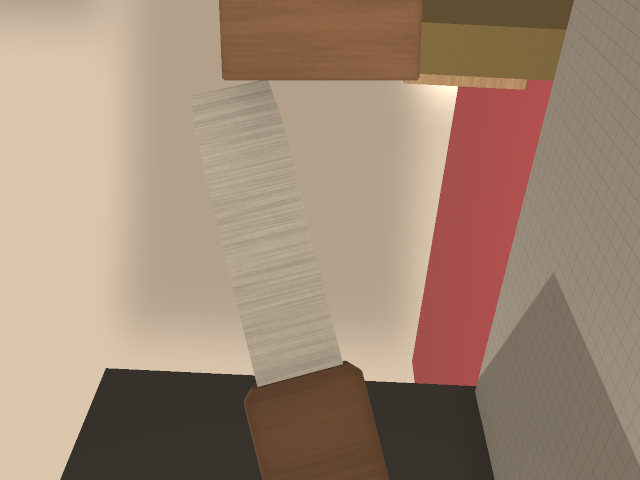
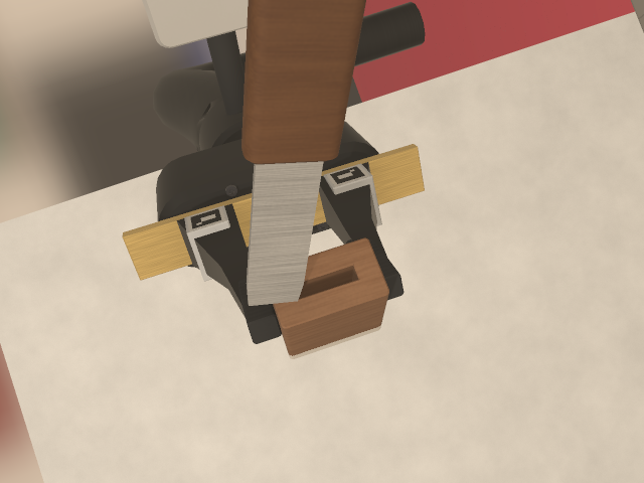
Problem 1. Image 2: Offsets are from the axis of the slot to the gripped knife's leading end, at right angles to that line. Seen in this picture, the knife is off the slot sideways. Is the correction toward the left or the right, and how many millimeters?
Toward the right, 16 mm
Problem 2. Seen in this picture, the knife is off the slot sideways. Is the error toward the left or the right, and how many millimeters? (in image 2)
Toward the left, 16 mm
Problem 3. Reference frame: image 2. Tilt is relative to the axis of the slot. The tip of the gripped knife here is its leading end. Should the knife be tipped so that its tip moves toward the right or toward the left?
Its tip should move toward the right.
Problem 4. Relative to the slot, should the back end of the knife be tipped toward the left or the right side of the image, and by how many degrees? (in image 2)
Toward the left side, 11 degrees
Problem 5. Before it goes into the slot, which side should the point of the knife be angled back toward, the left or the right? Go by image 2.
It should be angled back toward the right.
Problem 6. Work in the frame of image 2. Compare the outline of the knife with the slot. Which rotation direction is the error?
Clockwise
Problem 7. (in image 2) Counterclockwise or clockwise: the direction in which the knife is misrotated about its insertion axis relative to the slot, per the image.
clockwise
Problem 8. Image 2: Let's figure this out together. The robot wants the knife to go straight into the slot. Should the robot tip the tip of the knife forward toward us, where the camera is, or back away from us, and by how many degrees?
Back away from us, 19 degrees.
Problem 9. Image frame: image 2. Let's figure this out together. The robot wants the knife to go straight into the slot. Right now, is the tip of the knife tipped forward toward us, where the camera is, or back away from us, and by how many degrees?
Forward toward us, 19 degrees.
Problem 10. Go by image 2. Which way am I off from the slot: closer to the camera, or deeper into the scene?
Closer to the camera.
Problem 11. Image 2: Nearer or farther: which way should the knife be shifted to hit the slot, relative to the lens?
Farther
